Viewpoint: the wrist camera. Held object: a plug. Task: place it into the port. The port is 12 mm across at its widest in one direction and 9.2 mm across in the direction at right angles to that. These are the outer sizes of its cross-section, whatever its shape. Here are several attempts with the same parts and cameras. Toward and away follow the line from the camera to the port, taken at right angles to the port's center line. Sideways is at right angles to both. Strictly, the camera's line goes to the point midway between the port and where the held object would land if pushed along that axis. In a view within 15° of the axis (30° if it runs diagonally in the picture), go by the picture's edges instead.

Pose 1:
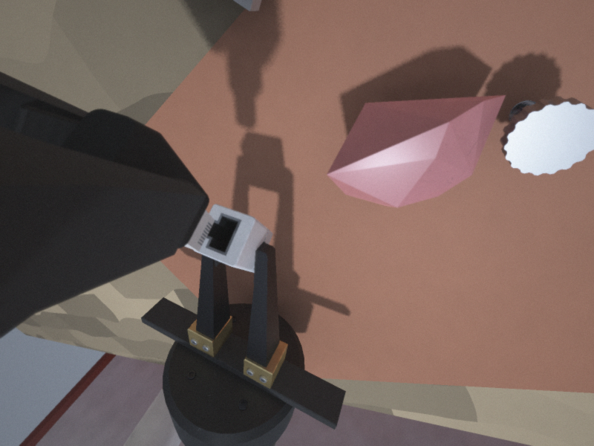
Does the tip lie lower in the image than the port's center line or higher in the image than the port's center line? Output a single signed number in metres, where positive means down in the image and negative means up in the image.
0.0033
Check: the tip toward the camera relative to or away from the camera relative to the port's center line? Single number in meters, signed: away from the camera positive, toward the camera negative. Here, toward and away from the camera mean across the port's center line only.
0.0038
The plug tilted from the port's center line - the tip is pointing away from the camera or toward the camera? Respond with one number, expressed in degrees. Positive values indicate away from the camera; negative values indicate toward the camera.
6
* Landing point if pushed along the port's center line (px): [210, 238]

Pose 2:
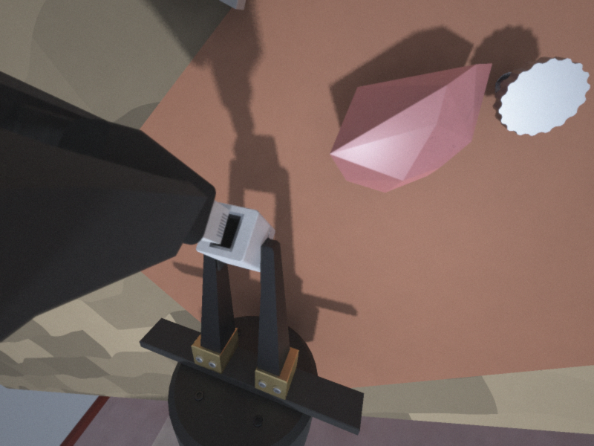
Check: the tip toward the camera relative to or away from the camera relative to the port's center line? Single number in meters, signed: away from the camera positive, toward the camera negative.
0.0015
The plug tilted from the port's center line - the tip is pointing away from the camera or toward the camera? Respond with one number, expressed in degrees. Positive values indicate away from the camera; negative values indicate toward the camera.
0
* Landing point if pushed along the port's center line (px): [222, 229]

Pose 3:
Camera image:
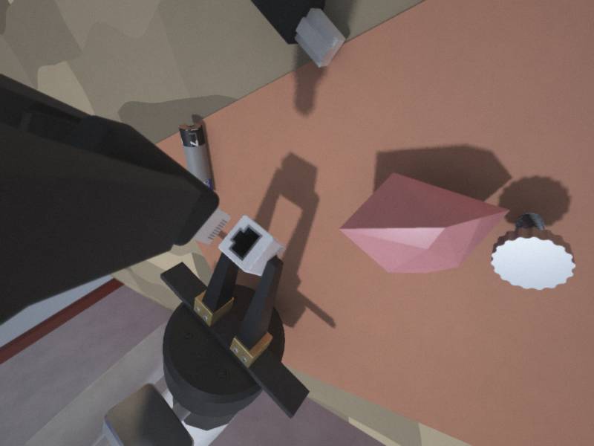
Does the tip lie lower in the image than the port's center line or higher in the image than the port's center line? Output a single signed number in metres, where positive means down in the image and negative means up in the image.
0.0000
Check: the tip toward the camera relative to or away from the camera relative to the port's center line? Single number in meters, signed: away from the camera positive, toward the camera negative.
0.0000
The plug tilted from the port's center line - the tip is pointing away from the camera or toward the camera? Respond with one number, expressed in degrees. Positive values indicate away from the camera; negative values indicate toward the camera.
0
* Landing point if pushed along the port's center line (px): [245, 242]

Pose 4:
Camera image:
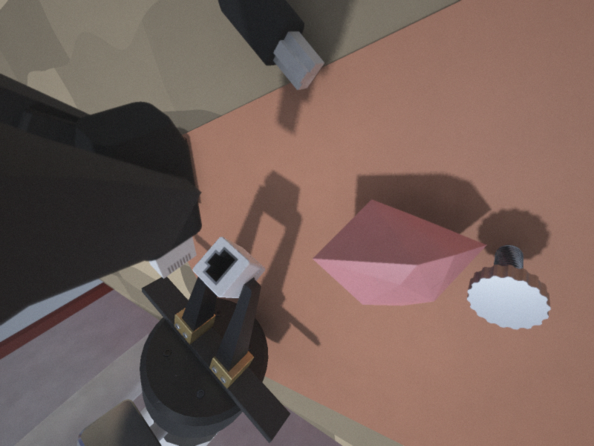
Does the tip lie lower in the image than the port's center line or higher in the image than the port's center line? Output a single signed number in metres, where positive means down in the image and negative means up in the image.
0.0025
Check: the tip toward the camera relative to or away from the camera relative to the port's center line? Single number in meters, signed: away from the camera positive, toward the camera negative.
0.0003
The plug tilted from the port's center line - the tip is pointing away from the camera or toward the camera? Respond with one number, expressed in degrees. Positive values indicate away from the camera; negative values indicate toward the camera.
13
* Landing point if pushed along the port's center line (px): [217, 271]

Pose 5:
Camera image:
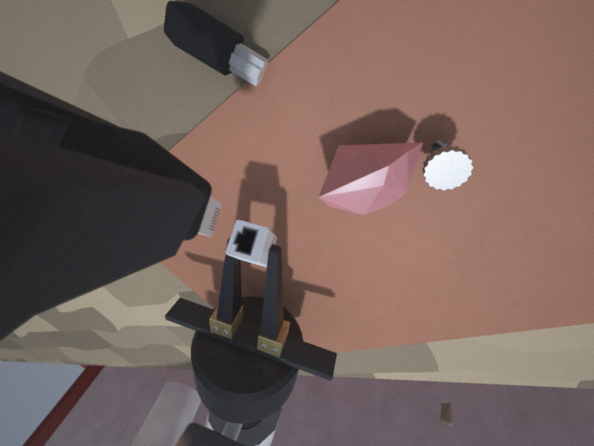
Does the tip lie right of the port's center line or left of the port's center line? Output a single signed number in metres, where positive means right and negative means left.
0.0015
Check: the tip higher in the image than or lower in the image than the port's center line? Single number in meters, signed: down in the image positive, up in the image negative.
0.0016
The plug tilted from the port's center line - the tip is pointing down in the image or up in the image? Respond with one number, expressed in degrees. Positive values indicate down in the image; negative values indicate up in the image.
-3
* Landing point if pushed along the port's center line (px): [249, 243]

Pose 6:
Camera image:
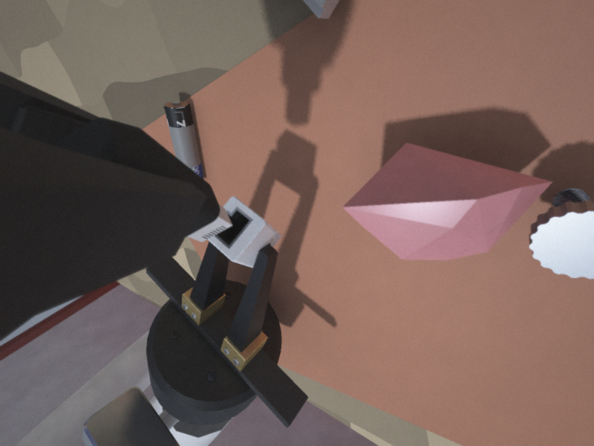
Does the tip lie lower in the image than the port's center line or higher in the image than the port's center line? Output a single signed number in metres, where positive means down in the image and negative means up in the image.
0.0027
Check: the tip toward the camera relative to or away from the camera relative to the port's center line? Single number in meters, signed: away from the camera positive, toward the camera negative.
0.0005
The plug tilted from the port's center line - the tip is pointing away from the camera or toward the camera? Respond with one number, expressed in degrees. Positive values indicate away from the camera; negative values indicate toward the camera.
0
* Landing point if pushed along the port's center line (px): [228, 233]

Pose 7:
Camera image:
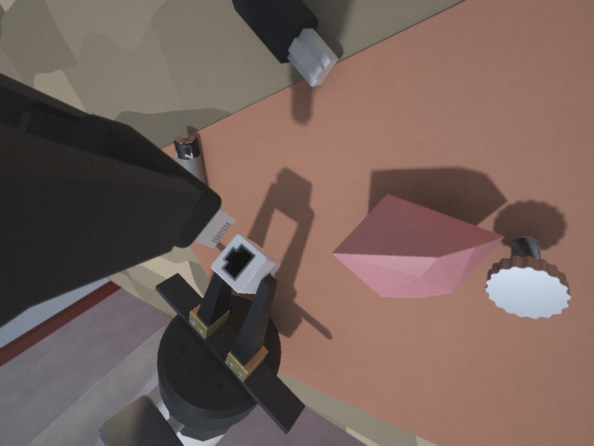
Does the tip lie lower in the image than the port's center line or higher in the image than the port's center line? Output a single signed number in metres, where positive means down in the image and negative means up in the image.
-0.0084
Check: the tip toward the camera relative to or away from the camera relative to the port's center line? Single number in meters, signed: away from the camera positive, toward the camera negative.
-0.0014
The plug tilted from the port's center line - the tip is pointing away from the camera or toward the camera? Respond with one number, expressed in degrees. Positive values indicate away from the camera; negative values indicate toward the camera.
-3
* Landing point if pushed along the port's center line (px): [249, 245]

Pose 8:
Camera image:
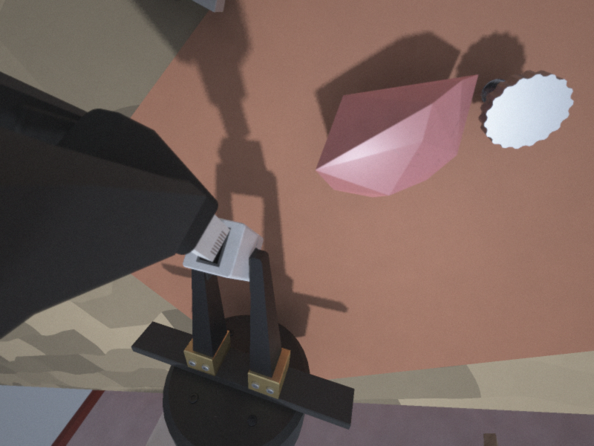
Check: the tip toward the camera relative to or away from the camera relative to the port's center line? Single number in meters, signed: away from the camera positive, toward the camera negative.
-0.0021
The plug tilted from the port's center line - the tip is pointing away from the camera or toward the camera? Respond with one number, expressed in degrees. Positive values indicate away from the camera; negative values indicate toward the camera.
-7
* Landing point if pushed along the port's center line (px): [219, 245]
